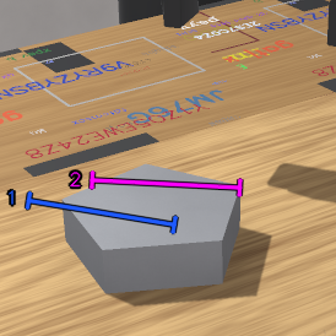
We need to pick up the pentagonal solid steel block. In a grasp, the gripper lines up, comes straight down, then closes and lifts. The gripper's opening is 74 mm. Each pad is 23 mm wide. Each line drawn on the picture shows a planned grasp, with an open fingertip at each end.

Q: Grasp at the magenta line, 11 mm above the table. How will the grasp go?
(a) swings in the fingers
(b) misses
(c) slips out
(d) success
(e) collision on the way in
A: c
